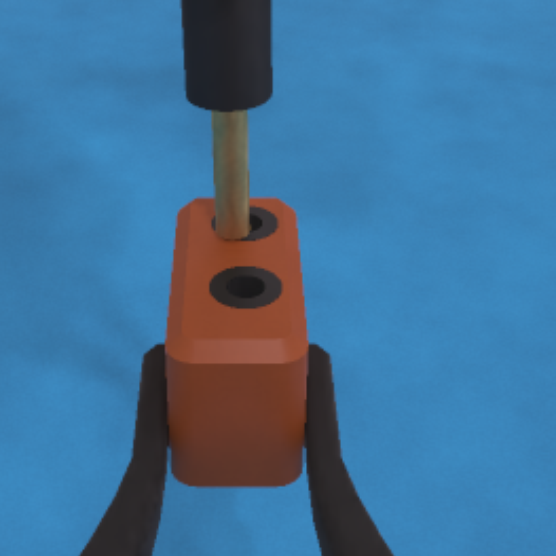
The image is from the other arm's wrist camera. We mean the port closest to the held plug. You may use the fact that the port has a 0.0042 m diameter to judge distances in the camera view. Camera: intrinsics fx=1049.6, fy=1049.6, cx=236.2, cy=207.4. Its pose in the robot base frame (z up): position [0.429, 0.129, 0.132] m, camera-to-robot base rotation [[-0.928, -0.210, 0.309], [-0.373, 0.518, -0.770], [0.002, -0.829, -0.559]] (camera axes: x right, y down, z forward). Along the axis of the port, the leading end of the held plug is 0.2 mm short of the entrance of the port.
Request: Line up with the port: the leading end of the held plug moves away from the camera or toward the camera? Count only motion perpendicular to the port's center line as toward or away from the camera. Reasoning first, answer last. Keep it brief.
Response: Tip at [233, 234], port at [244, 223]
Gap along the axis ≈ 0.2 mm
Pushed straight in, it lands at [233, 236]
Its miss has a component of 13.0 px toward the camera
Scale that way ≈ 4.5 px/mm
Offset = 13.0 / 4.5 = 2.9 mm
Answer: away

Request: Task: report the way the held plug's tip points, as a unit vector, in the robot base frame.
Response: [-0.05, 0.05, -1.00]

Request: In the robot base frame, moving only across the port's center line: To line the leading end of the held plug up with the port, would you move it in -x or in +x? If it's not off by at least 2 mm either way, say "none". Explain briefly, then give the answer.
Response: Move right ≈ 1.4 mm, along [-0.93, -0.37, 0.00]
Move away from the camera ≈ 2.9 mm, along [0.37, -0.93, -0.05]
x: 1.4 × -0.93 + 2.9 × 0.37 = -0.2 mm
Answer: none

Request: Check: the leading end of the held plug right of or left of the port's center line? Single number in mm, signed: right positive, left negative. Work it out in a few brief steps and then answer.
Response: Tip at [233, 234], port at [244, 223]
Gap along the axis ≈ 0.2 mm
Pushed straight in, it lands at [233, 236]
Its miss has a component of 11.8 px left
Scale that way ≈ 8.46 px/mm
Offset = 11.8 / 8.46 = 1.4 mm
Answer: -1.4

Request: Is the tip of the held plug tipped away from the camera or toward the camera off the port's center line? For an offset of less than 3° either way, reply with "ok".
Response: ok

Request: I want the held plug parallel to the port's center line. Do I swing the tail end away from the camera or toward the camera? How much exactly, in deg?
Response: 1° toward

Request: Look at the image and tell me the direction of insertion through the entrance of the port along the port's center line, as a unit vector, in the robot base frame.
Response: [-0.02, 0.05, -1.00]

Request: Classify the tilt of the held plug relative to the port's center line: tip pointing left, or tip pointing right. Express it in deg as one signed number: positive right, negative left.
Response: 1

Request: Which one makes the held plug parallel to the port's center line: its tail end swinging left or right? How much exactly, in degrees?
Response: 1° right

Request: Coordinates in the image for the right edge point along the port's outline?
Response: [262, 223]

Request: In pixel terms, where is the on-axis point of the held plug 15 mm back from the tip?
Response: [229, 118]

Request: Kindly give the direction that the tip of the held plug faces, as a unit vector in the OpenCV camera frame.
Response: [0.02, 0.86, 0.50]

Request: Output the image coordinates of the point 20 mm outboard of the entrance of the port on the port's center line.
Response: [245, 68]

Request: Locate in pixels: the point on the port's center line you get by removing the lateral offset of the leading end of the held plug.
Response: [244, 221]
